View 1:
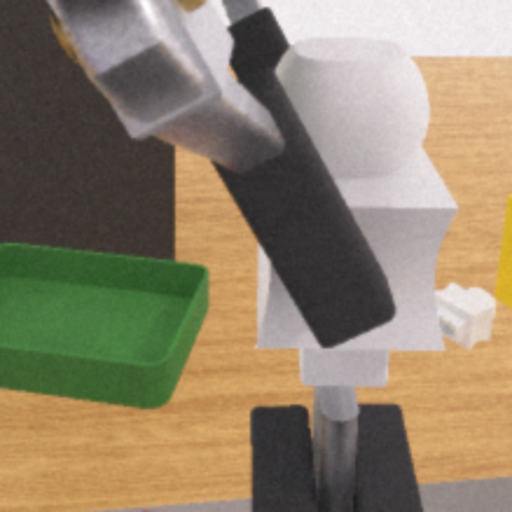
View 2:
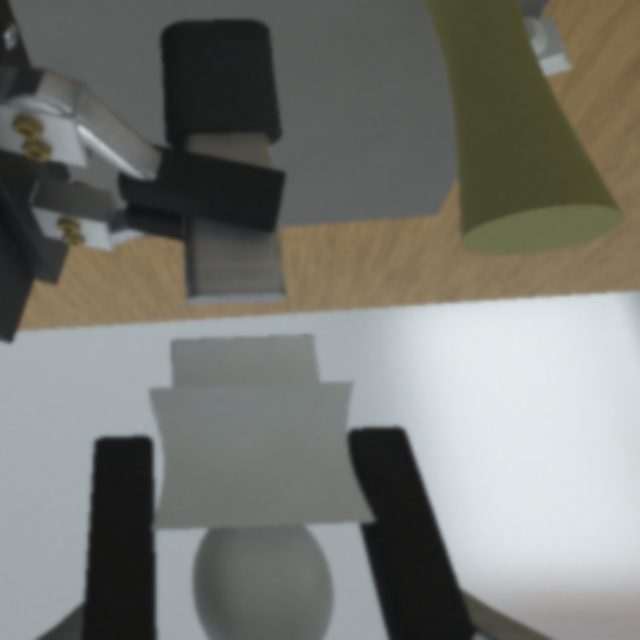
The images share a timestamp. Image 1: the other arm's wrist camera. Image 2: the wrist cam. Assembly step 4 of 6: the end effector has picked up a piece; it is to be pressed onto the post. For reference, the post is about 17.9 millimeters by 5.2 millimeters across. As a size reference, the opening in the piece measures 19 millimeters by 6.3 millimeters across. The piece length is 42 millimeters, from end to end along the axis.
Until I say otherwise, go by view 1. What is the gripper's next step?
It's lined up and straight, so push it straight on.
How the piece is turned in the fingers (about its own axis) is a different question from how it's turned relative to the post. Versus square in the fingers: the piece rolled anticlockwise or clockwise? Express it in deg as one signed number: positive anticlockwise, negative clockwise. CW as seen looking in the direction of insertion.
0
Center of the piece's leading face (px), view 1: (335, 332)
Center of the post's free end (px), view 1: (335, 378)
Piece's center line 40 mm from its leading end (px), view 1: (348, 62)
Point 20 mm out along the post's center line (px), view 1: (341, 255)
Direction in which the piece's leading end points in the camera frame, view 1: [-0.01, 0.96, 0.27]
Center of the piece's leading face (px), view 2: (240, 343)
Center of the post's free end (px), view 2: (236, 299)
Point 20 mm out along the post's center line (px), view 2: (246, 422)
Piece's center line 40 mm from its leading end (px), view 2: (264, 631)
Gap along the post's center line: 8 mm
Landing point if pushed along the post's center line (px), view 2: (236, 299)
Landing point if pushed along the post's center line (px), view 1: (333, 378)
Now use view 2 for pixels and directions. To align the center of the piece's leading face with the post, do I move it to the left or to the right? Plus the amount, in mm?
0 mm
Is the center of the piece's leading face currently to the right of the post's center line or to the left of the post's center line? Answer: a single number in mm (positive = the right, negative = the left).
0
